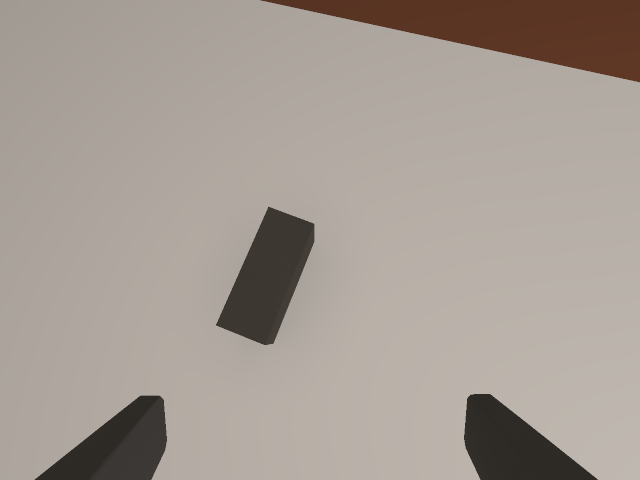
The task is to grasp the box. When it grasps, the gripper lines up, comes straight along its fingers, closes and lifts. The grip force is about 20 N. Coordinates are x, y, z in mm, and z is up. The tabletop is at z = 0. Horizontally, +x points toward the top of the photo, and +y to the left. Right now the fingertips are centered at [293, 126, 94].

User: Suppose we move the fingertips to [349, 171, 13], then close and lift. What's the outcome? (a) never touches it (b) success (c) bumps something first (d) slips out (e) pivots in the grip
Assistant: b

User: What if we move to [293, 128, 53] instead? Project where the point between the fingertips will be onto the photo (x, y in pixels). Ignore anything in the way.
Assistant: [311, 397]

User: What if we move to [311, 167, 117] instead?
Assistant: [139, 357]
